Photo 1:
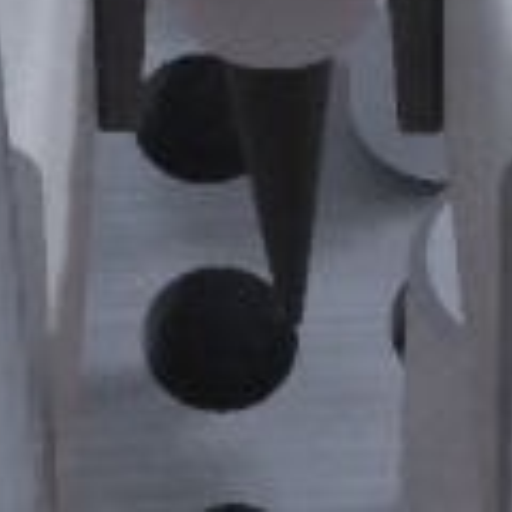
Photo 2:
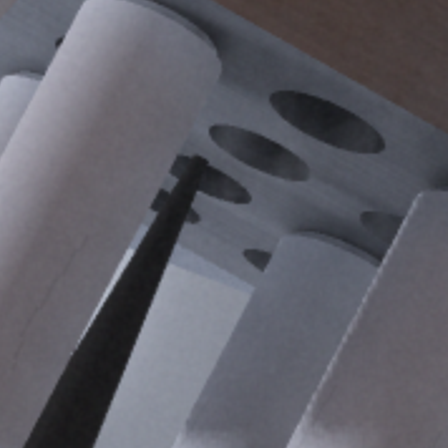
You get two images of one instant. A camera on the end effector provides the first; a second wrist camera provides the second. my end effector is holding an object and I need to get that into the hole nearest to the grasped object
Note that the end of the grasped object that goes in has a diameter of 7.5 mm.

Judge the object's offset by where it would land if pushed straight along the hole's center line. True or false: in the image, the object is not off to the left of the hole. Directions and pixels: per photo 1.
True
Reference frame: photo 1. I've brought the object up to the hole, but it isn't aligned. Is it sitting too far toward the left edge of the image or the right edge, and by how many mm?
The right edge, 4.6 mm
